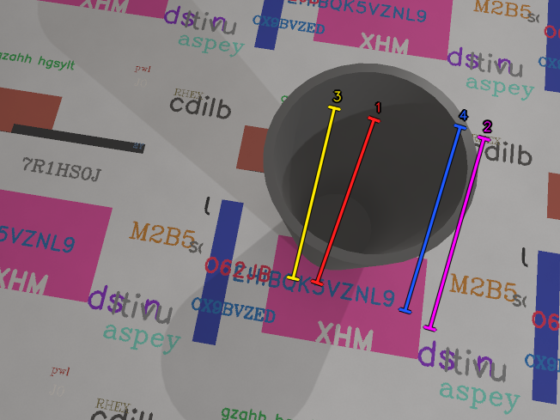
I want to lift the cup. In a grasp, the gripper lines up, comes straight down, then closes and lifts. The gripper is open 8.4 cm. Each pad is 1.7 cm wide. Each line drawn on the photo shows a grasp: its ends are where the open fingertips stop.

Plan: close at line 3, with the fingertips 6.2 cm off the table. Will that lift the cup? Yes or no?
Yes
